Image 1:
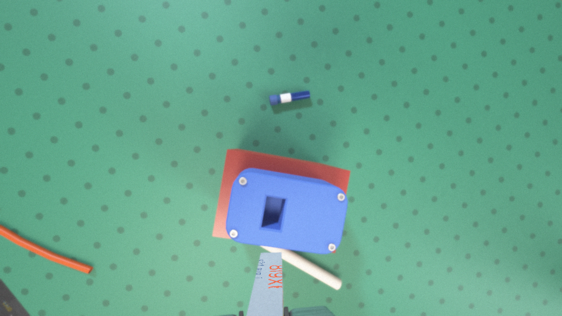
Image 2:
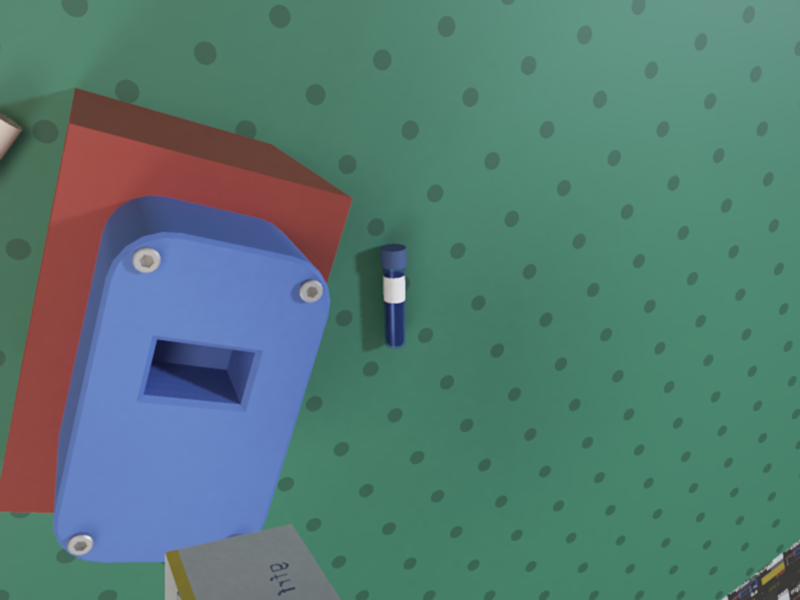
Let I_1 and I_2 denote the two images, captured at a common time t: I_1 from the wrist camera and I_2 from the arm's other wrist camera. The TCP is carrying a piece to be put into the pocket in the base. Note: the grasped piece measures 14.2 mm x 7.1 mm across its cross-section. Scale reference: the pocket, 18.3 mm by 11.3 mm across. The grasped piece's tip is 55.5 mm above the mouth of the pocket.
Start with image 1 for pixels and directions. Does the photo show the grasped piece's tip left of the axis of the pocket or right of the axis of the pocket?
left
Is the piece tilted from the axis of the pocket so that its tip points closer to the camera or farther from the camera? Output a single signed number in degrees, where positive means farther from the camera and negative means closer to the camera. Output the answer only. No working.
5.7
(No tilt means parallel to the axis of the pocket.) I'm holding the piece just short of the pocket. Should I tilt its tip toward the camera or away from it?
Toward the camera.
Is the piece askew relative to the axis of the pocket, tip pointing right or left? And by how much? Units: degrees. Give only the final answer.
right, 4.4°
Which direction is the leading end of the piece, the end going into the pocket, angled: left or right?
right
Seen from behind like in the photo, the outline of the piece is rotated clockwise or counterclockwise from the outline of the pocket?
counterclockwise
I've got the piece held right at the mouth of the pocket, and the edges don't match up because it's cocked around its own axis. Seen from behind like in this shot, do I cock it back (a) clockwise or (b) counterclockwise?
a
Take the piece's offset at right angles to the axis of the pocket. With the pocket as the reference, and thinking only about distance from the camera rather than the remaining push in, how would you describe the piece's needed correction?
Closer to the camera
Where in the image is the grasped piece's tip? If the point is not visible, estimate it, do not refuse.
[272, 272]
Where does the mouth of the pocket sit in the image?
[273, 213]
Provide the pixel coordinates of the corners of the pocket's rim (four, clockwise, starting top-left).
[266, 196], [286, 199], [280, 230], [261, 228]
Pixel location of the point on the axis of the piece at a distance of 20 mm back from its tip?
[269, 305]
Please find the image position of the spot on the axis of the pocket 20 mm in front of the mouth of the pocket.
[276, 224]
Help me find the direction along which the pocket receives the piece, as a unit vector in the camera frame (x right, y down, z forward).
[-0.09, -0.04, 0.99]
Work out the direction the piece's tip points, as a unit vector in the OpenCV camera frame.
[0.00, 0.04, 1.00]
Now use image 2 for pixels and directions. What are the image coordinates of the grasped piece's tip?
[228, 560]
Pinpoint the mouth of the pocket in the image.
[201, 375]
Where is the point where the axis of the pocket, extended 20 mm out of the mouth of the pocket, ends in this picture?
[219, 430]
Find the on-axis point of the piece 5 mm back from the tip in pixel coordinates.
[240, 587]
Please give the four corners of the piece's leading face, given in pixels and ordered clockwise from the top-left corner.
[171, 552], [281, 528], [280, 568], [171, 595]
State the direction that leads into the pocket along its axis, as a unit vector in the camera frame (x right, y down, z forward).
[-0.39, -0.35, 0.85]
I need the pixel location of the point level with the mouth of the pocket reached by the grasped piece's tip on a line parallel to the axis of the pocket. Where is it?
[174, 356]
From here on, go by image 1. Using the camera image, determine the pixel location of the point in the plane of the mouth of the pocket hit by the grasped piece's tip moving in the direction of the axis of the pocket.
[266, 222]
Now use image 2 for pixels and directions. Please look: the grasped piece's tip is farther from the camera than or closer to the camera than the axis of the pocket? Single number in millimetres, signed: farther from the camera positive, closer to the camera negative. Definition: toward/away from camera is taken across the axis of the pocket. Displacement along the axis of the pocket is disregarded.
-5
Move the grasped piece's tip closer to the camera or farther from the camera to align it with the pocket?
farther
